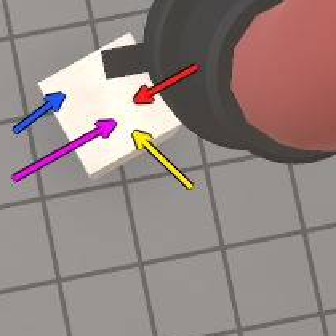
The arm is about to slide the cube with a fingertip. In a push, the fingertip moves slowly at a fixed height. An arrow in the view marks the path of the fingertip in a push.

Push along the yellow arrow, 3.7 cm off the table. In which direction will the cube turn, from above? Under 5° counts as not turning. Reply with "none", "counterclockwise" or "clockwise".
none
